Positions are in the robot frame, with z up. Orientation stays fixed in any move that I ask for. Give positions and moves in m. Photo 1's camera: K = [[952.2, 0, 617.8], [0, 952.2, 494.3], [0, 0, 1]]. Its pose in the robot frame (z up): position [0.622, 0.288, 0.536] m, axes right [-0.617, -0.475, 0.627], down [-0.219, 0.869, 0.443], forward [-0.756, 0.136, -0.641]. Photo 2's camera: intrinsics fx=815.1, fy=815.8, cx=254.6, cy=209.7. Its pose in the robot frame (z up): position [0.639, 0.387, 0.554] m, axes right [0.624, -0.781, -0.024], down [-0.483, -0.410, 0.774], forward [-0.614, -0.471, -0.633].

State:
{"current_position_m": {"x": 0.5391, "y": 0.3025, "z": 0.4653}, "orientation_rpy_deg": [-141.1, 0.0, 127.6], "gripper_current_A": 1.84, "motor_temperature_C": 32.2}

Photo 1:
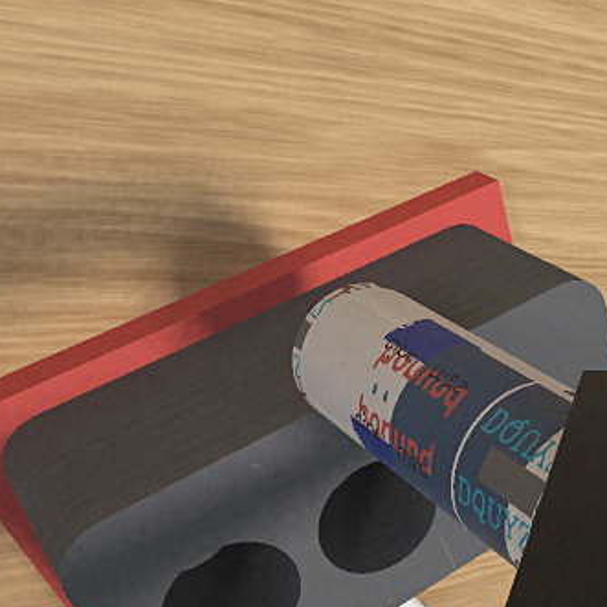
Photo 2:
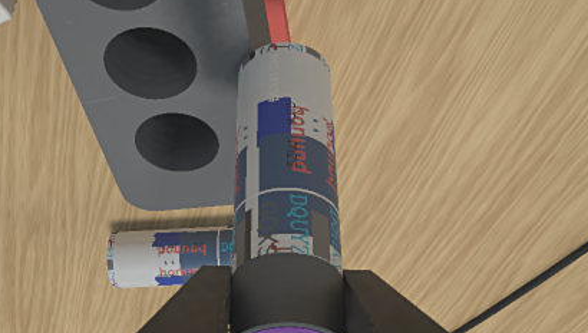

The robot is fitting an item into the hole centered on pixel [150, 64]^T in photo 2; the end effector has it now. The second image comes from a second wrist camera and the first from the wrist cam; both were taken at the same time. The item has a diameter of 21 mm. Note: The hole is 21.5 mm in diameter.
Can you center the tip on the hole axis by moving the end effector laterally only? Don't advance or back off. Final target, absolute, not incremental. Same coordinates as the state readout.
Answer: {"x": 0.5209, "y": 0.3273, "z": 0.4653}
